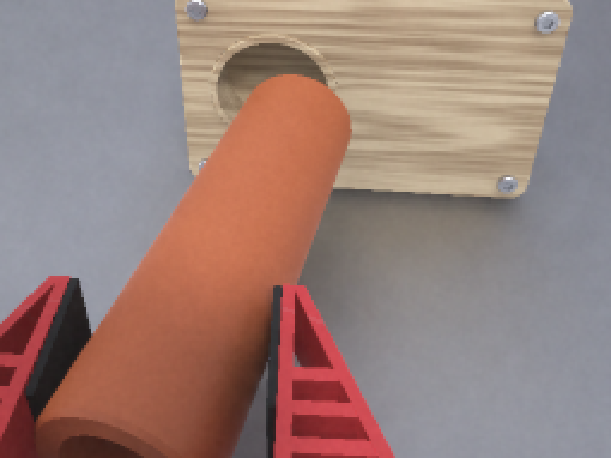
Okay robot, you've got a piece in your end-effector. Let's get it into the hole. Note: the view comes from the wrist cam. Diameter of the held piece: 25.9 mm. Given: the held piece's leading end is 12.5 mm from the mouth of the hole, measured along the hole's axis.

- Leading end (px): (297, 123)
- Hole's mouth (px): (272, 93)
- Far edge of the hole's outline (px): (266, 138)
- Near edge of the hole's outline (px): (279, 43)
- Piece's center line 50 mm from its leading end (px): (221, 273)
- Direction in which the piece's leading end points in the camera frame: [0.31, -0.52, 0.80]
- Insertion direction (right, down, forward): [0.11, -0.54, 0.83]
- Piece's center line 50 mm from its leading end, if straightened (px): (278, 282)
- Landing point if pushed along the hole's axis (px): (300, 95)
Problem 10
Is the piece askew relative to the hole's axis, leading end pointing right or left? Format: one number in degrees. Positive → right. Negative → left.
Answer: 12
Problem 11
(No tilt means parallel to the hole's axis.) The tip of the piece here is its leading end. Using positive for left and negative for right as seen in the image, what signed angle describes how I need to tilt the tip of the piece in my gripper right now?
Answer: 12°
